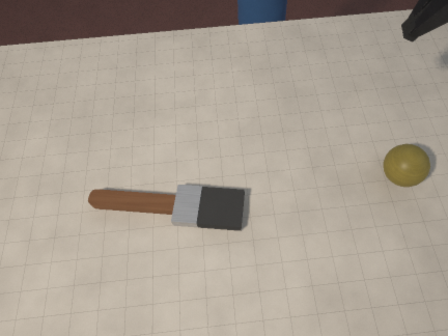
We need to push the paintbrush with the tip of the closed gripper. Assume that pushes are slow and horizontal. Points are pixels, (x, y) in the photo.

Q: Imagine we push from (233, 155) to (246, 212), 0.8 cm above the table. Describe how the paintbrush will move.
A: It slides, and turns clockwise by about 20° (seen from above).
